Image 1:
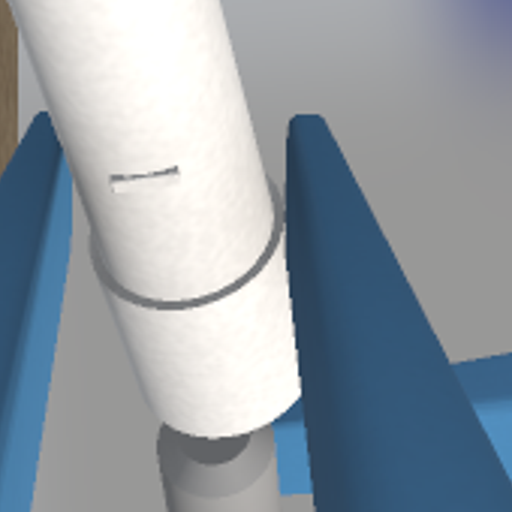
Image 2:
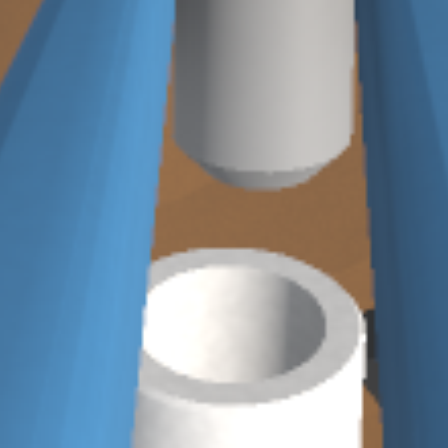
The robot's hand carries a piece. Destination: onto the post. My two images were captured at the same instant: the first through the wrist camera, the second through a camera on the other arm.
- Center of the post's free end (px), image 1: (213, 430)
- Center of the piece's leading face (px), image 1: (226, 356)
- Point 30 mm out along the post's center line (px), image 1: (181, 185)
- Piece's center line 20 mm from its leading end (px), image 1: (173, 186)
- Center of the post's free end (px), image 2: (260, 165)
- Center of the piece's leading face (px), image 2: (231, 322)
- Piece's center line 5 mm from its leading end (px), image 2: (227, 404)
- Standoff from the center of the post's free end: 8 mm
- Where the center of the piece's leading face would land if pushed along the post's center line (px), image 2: (234, 176)
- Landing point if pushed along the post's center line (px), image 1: (233, 414)
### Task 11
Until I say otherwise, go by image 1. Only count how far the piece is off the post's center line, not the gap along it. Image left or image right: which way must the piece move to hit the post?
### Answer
Image left
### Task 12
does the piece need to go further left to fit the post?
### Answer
yes
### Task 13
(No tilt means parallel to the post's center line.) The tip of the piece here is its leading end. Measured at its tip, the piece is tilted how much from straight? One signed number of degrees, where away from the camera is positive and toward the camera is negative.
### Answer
-2°
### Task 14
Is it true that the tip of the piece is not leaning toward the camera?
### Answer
No
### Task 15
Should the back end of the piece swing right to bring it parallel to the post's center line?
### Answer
Yes
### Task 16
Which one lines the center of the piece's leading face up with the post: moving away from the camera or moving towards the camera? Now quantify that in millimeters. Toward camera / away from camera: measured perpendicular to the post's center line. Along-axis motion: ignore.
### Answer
1 mm towards
